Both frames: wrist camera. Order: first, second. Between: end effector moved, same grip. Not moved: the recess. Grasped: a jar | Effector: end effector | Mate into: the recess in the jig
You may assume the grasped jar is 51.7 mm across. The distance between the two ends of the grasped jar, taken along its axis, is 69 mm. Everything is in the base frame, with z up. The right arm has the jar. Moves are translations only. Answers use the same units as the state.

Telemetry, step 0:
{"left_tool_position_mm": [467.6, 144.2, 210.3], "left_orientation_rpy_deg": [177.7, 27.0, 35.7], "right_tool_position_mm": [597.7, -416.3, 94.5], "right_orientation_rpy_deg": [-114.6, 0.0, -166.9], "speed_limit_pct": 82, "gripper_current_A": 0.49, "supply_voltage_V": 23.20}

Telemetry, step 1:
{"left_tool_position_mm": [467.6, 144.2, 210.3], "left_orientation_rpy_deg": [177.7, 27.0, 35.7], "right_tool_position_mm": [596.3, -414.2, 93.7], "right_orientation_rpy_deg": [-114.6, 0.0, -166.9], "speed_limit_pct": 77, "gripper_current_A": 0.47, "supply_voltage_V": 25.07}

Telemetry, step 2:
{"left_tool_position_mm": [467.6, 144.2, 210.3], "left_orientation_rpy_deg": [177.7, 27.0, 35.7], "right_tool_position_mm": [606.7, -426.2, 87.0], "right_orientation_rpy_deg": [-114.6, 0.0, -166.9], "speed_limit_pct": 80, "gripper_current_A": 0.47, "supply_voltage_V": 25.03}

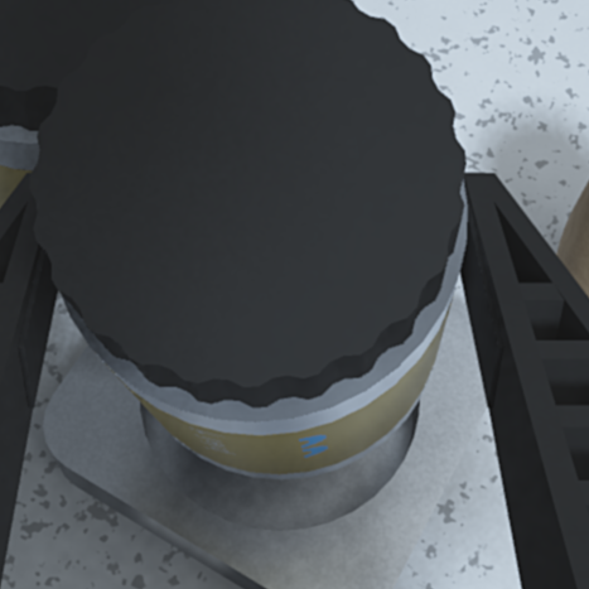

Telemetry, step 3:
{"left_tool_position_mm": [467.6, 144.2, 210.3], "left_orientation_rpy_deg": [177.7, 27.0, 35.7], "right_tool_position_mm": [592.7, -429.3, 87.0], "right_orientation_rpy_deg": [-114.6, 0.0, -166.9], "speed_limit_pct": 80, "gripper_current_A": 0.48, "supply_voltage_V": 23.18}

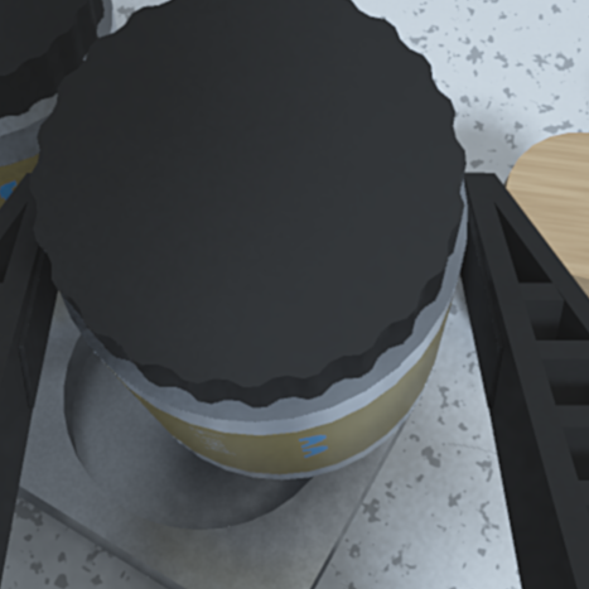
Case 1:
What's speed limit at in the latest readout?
80%
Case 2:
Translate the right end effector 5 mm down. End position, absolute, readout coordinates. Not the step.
[592.7, -429.3, 82.0]
